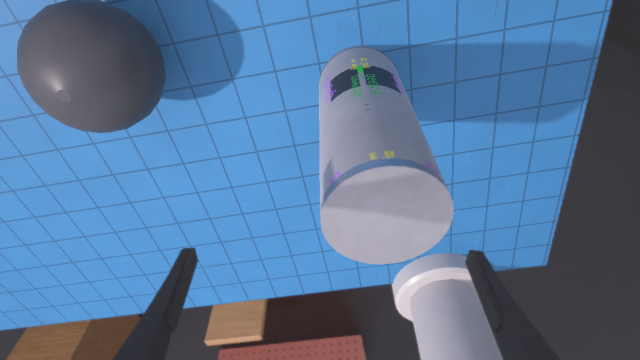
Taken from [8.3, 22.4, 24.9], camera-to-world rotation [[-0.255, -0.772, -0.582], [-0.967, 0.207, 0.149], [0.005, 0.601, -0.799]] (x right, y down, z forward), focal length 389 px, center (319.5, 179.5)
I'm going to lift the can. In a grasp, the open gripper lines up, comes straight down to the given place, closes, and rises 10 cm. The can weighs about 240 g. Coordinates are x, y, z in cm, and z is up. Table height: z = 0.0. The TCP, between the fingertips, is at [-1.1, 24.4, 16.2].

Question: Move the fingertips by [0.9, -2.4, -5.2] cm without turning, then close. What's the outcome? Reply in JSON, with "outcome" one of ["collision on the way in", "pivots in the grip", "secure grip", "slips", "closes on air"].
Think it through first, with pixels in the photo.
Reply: Open fingertips: [273, 131] and [487, 134]
Their height above the table: 11.0 cm
Way in: clear.
The fingers overlap it by 2.4 cm from their tips.
They meet a corner or a slope.
That's too steep for friction to hold.
Answer: {"outcome": "slips"}
